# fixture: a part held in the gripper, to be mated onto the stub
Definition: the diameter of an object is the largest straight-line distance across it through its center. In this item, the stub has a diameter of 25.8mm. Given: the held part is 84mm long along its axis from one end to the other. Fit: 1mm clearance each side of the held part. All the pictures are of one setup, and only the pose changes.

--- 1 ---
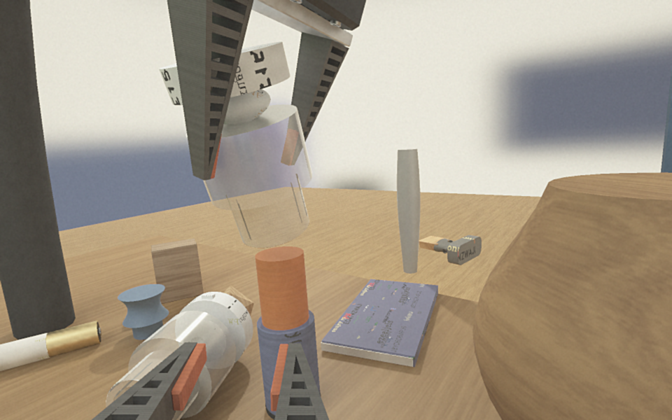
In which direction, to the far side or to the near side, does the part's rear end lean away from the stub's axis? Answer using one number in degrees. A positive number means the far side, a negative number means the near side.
-15
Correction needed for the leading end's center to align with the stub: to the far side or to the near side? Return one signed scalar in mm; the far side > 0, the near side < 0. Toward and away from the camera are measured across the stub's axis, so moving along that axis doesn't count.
4.4
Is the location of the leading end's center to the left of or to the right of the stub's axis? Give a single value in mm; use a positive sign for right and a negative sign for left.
-0.8
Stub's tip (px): (279, 253)

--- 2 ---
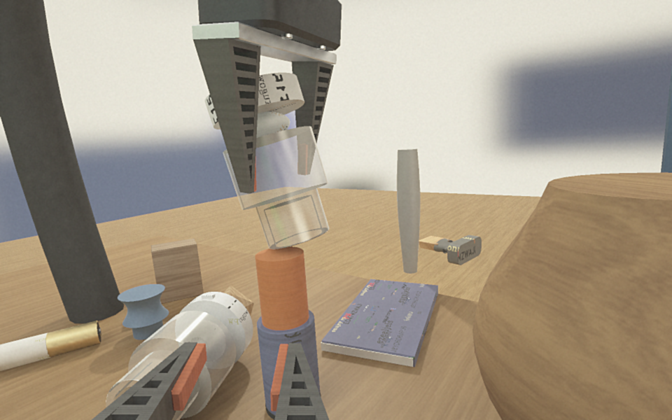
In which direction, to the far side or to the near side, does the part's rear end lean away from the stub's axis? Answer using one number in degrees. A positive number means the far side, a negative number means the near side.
5
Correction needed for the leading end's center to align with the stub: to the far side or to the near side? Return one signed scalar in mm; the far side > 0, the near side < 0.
-10.7
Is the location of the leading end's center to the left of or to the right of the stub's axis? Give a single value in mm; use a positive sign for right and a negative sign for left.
11.5
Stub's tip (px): (279, 253)
